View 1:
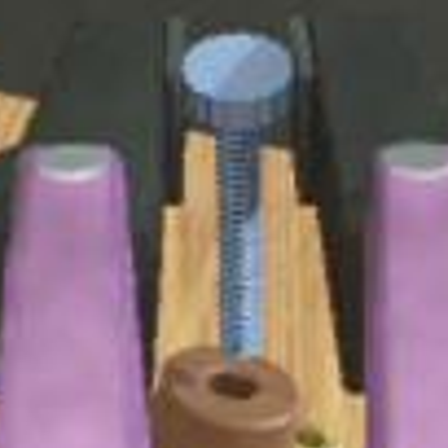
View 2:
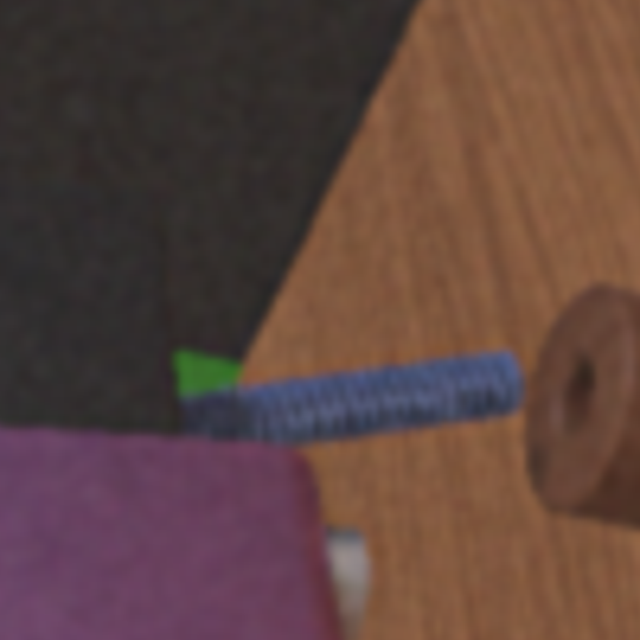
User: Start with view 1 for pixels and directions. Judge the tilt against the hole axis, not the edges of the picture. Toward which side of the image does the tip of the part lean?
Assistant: Right

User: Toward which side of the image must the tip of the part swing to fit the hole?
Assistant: Left

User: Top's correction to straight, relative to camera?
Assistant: 17° away from the camera.

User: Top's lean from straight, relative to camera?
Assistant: 17° toward the camera.
